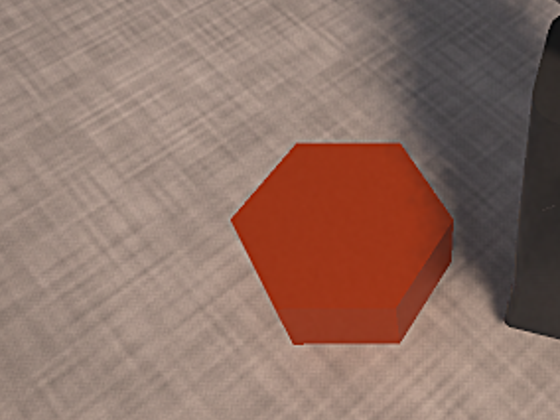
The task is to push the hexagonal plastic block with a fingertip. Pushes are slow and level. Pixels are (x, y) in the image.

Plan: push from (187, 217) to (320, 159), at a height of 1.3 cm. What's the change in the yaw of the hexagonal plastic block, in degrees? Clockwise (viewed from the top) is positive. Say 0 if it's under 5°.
35
